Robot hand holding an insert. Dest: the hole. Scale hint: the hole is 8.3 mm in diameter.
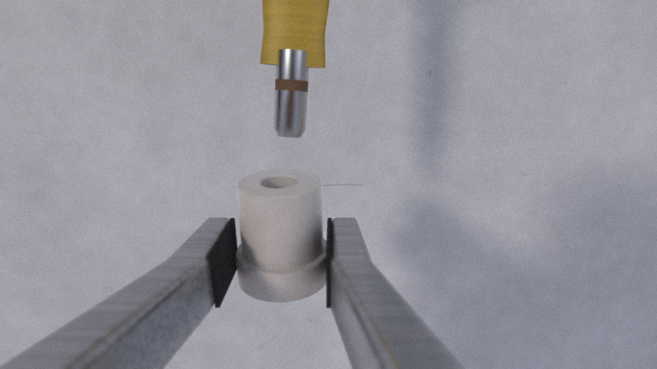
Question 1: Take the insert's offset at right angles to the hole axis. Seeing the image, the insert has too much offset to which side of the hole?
The right

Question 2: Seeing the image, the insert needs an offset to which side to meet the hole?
The left

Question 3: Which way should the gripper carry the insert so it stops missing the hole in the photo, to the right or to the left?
It should carry it to the left.

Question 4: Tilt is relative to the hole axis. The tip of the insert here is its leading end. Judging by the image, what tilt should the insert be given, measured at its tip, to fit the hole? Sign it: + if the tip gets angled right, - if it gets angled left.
5.2°

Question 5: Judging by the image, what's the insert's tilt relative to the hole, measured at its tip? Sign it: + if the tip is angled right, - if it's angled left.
-5.2°

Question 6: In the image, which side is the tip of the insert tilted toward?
Left

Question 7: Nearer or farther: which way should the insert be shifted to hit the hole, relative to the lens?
Nearer

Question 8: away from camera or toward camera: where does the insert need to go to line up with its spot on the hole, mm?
toward camera, 7.0 mm

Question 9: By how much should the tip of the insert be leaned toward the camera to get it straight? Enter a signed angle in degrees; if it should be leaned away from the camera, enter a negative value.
-8.0°

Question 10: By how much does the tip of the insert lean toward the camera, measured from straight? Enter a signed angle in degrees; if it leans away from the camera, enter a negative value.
8.0°
